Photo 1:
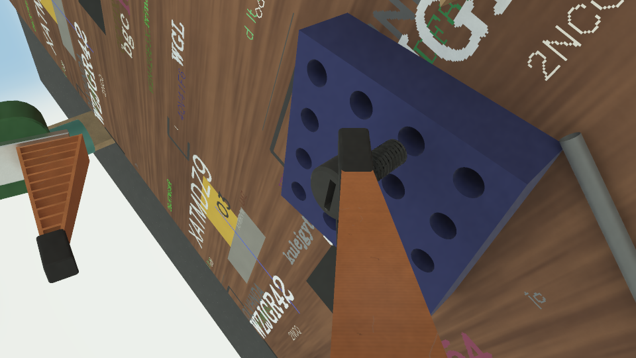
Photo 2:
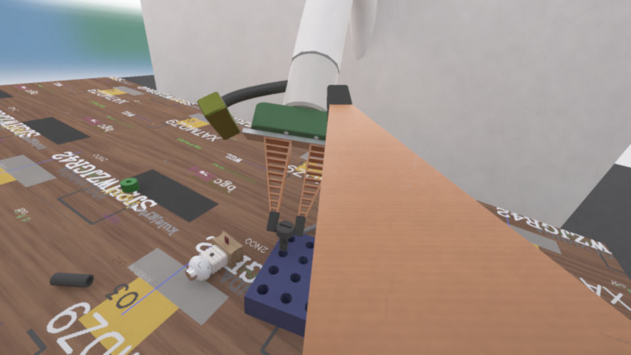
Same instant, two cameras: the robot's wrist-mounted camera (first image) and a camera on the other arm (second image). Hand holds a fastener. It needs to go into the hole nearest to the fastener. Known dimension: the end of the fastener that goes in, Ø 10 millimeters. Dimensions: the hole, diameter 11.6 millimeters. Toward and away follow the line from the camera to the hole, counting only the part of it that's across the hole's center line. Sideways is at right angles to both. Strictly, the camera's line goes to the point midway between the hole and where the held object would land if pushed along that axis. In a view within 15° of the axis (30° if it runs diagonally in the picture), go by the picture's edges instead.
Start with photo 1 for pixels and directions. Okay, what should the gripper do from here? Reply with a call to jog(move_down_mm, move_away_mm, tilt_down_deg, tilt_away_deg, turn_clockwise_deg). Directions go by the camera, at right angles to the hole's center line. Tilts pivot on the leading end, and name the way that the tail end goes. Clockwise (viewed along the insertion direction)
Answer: jog(0.0, 0.0, 0, 0, 0)
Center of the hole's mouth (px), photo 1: (410, 141)
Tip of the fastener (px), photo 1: (396, 151)
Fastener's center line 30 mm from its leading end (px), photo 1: (336, 191)
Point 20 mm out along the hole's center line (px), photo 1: (374, 165)
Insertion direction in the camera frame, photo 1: [0.72, -0.45, 0.54]
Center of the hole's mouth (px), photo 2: (282, 253)
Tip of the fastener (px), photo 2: (283, 248)
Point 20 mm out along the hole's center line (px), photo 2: (284, 240)
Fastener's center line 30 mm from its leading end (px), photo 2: (285, 228)
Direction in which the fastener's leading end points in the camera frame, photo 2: [-0.12, 0.85, 0.51]
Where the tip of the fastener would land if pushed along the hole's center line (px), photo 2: (282, 253)
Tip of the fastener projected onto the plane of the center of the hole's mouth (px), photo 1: (410, 141)
